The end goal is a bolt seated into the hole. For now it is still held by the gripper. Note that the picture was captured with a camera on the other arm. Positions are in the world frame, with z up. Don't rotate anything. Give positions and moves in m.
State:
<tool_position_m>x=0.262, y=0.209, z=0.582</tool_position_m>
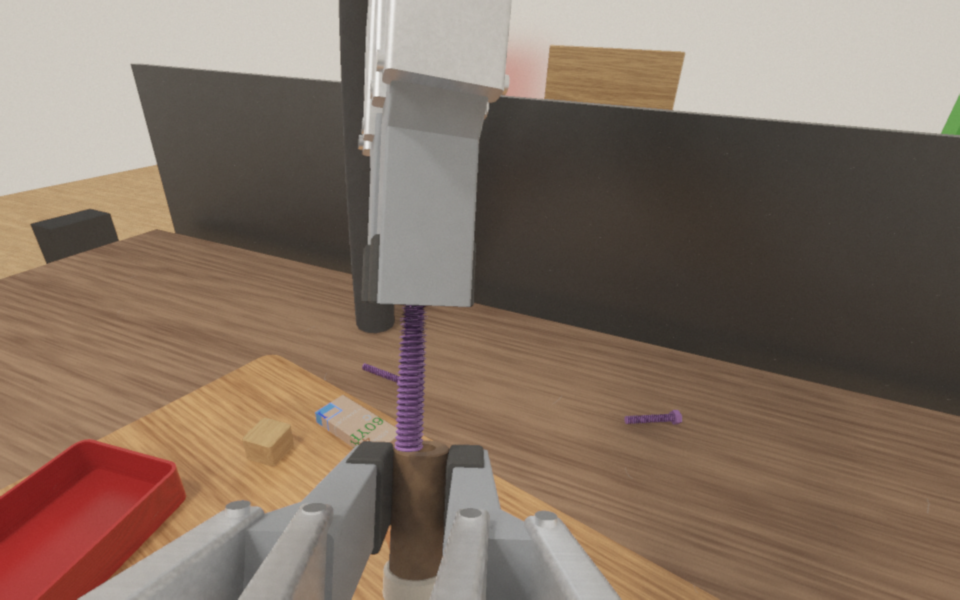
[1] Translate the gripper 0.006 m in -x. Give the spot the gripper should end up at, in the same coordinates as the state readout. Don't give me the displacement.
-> x=0.256, y=0.209, z=0.582
